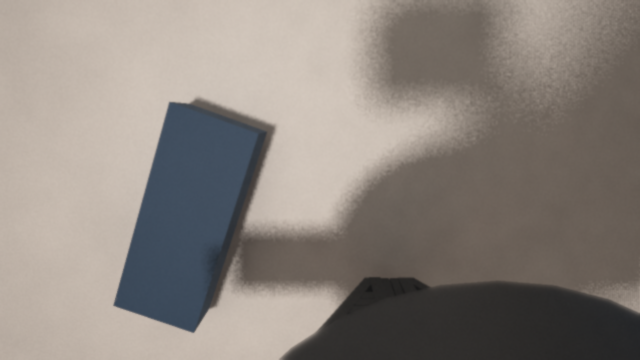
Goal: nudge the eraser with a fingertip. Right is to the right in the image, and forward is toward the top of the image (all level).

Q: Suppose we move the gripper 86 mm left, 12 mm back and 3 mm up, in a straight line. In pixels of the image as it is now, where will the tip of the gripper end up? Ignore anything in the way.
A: (93, 324)

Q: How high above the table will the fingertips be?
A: 8 mm

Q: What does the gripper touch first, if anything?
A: The eraser
